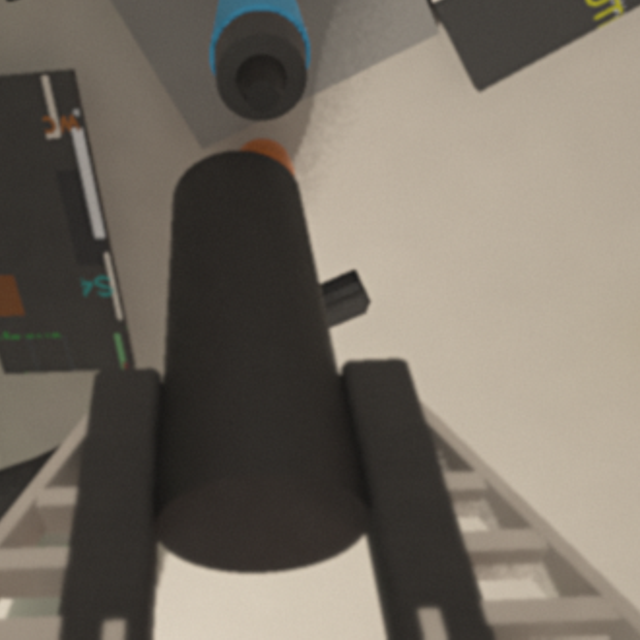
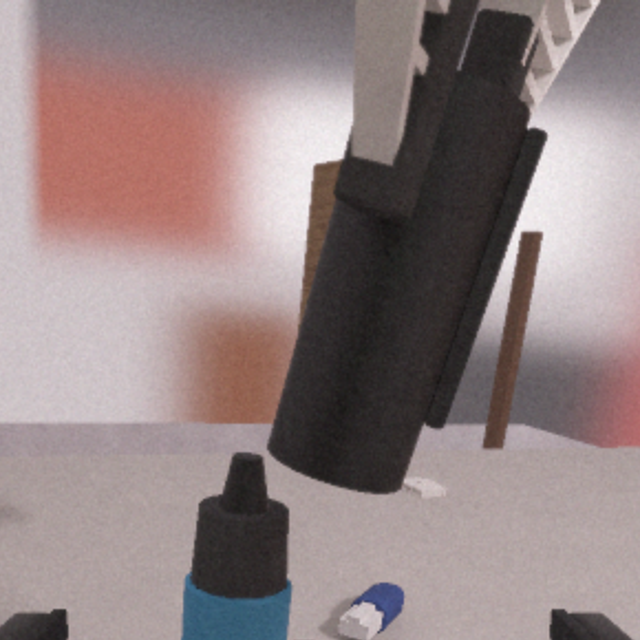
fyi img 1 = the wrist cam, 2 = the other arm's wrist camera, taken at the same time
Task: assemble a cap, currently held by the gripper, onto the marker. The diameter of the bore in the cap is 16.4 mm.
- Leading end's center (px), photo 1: (236, 201)
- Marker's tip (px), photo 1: (262, 96)
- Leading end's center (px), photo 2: (334, 467)
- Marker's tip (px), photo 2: (248, 456)
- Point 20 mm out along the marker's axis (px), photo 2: (258, 318)
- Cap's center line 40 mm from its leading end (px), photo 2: (432, 153)
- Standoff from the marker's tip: 2.0 mm
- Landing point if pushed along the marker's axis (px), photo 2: (332, 481)
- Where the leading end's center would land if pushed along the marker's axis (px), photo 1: (236, 195)

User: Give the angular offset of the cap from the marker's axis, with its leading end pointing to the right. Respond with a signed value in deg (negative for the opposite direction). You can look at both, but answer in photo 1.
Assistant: -4

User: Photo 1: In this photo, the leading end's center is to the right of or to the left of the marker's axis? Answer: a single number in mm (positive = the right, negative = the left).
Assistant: -3.8

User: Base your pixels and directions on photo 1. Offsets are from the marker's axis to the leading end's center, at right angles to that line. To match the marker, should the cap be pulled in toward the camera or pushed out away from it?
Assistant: Pulled in

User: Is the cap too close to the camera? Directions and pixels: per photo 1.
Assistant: No.

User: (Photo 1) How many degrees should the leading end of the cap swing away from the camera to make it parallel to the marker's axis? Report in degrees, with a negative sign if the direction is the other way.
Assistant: 10

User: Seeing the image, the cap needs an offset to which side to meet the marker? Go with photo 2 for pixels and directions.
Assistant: The left

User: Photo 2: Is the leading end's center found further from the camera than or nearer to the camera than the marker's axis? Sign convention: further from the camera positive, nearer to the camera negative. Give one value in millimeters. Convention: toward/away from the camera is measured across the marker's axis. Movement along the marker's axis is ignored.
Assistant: -10.4

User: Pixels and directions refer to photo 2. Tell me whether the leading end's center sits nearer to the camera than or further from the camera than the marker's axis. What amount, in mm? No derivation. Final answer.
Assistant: Nearer, 10.4 mm
